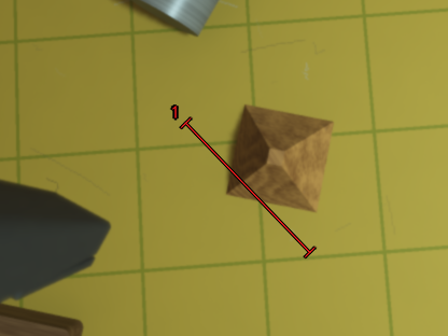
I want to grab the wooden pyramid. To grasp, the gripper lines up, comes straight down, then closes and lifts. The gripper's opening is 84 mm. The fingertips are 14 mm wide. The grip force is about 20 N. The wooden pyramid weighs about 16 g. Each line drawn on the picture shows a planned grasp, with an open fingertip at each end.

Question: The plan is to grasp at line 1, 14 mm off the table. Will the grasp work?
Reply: No.
